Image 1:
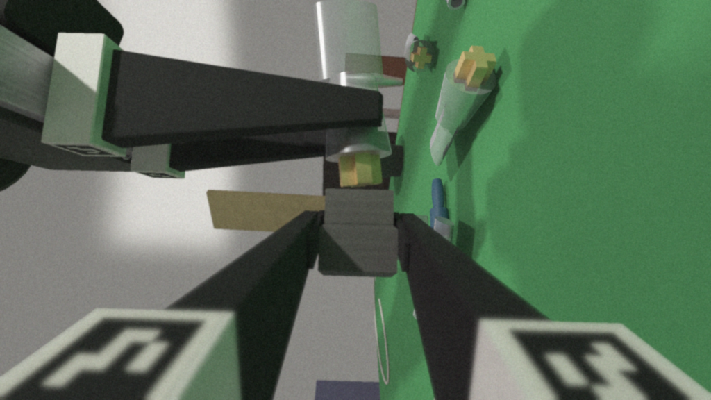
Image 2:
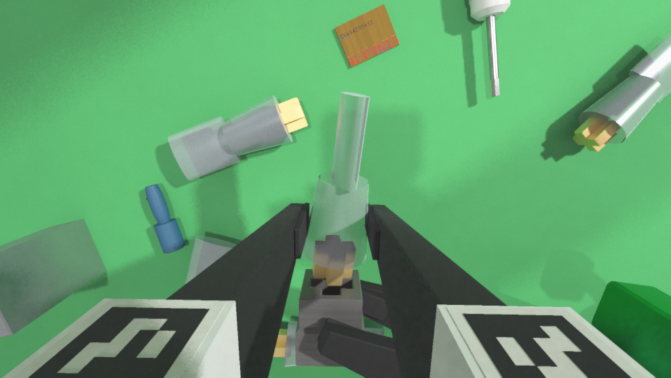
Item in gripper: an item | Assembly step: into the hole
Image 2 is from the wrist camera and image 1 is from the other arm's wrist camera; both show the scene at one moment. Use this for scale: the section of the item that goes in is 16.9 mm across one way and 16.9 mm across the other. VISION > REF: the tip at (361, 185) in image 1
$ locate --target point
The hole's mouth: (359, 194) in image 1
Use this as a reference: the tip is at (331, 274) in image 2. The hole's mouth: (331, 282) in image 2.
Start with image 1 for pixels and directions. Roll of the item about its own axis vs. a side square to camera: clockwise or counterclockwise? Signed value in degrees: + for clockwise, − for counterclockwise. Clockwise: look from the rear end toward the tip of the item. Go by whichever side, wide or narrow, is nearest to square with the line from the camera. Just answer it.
-11
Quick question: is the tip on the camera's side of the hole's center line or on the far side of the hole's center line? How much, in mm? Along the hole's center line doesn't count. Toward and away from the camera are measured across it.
0 mm
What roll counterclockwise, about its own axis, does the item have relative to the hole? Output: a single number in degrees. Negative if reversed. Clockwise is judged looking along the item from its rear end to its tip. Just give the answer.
10
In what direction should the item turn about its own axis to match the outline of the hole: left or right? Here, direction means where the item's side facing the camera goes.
left
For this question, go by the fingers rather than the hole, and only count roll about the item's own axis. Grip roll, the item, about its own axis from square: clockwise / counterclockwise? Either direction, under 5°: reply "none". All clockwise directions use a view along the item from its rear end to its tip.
counterclockwise
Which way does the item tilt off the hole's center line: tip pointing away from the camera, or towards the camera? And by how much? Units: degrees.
6° away
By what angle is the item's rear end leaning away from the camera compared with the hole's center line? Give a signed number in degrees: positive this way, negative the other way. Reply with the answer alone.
-6
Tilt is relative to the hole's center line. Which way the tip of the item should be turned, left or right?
It should be turned to the left.
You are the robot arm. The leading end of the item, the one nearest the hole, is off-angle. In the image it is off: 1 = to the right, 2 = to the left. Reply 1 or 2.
1
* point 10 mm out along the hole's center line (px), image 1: (360, 170)
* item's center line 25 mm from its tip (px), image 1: (356, 126)
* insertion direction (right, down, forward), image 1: [-0.03, 0.99, -0.13]
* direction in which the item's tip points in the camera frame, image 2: [-0.11, 0.94, 0.33]
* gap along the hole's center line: 4 mm
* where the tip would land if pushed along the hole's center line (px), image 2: (331, 282)
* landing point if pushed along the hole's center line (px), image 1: (361, 194)
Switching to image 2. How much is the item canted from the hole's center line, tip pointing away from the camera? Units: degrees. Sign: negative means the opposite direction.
7
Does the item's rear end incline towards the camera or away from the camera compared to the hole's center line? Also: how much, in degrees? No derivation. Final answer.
7° towards
